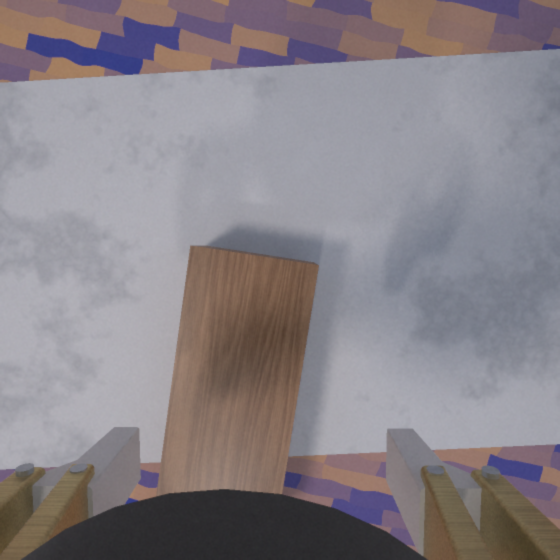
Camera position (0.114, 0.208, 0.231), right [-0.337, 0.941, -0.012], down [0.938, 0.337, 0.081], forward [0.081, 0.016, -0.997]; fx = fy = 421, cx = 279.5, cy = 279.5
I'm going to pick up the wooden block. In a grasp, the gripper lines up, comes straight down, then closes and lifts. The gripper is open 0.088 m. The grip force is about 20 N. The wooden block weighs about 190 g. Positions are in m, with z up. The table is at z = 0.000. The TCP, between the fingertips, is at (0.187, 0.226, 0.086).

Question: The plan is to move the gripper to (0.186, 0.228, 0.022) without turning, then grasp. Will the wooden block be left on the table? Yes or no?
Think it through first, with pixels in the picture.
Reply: Open fingertips: (186, 390) and (359, 390)
Their height above the table: 0.022 m
Way in: a finger hits the wooden block at (179, 420).
Answer: Yes
